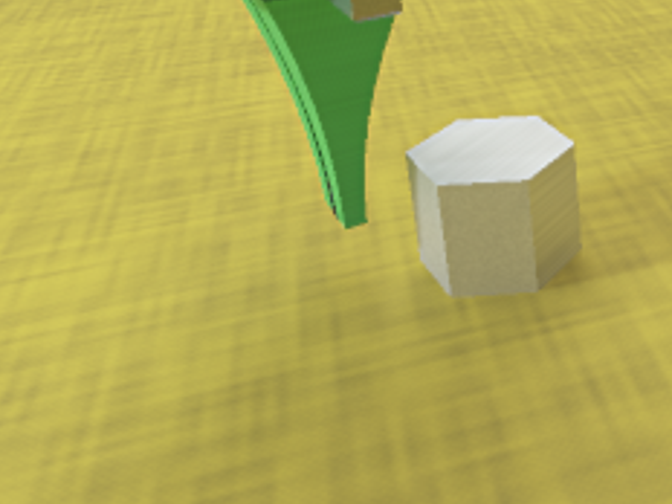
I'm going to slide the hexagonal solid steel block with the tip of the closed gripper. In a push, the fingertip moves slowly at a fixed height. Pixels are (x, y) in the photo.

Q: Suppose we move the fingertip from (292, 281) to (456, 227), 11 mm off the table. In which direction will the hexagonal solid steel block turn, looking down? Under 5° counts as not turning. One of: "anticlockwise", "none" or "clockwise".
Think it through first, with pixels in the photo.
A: In the photo, it goes mostly right.
The center of mass is at (496, 202). Projected to the push's height, it's at (497, 216).
The push's line passes through the center of mass.
Pushing right, through the center of mass, slides it with almost no turn.
Answer: none
